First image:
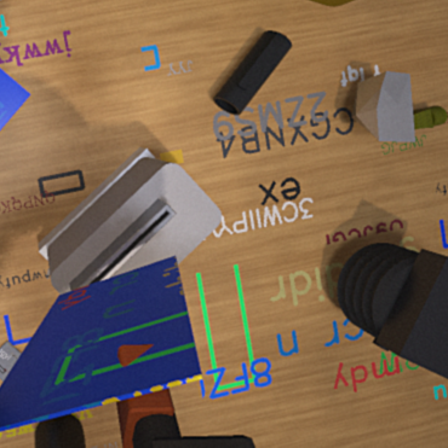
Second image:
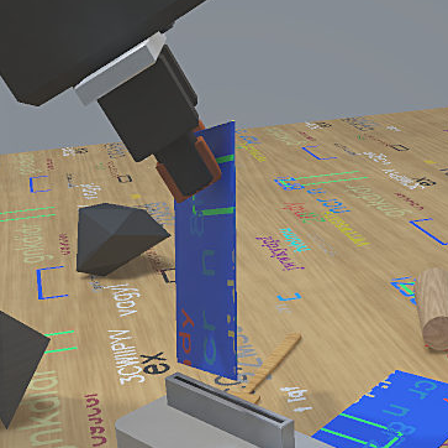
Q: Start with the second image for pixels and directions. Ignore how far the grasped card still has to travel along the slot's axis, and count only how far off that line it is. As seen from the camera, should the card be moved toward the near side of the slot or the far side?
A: near
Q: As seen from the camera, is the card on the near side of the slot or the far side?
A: far
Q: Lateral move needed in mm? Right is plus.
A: 6.9 mm
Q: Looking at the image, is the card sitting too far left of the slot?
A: Yes
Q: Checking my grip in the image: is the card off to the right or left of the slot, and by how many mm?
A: Left, 6.9 mm
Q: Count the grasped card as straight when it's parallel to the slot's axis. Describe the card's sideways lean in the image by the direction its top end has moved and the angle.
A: Right, 3.5°
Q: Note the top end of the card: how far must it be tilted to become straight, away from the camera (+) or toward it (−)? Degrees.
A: -18.4°
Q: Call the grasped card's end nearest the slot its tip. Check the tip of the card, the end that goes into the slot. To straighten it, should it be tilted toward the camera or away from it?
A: Away from it
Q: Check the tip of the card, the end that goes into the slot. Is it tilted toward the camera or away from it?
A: Toward the camera
